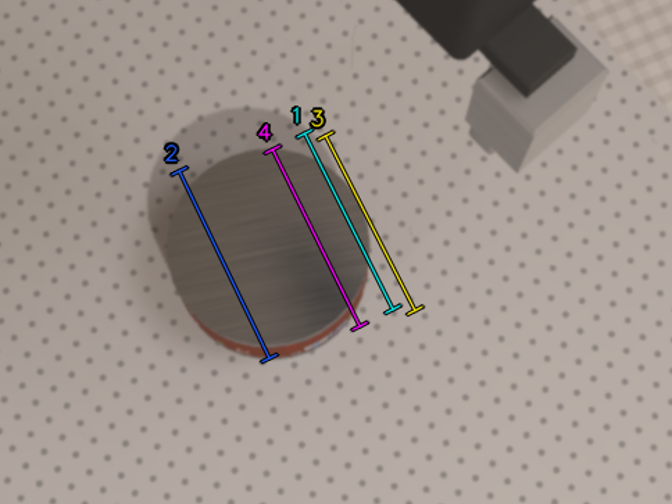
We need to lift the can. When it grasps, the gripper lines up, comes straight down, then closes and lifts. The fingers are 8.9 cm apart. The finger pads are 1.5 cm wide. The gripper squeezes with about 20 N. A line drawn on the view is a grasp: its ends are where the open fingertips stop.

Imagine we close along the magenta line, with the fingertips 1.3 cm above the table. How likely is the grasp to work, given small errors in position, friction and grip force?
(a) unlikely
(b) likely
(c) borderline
b
